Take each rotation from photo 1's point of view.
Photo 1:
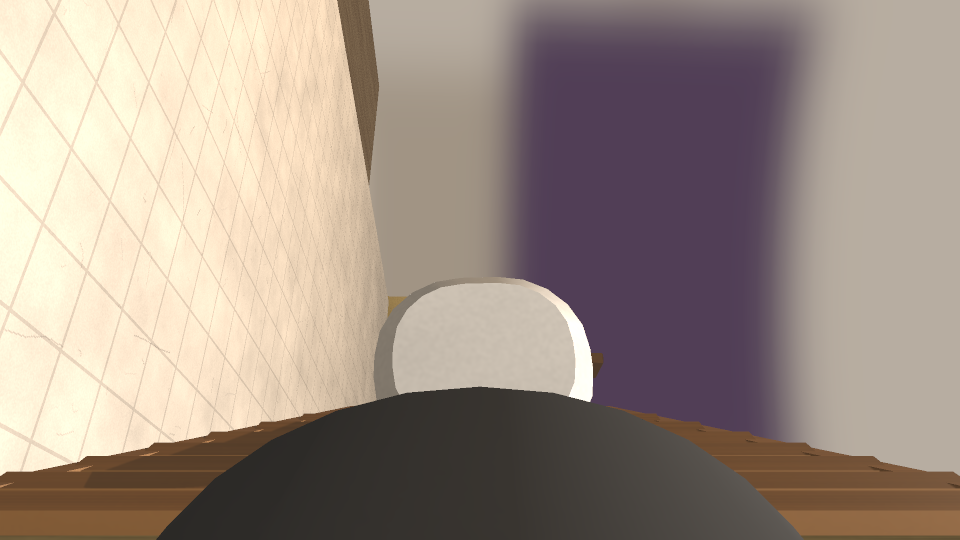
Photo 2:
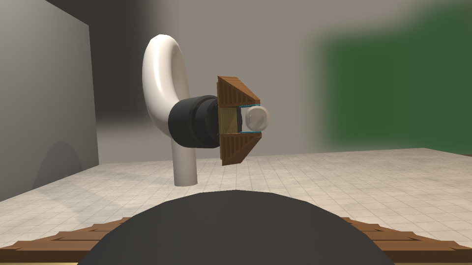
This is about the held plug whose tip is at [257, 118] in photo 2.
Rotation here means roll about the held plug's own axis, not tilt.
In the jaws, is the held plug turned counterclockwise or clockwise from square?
Counterclockwise
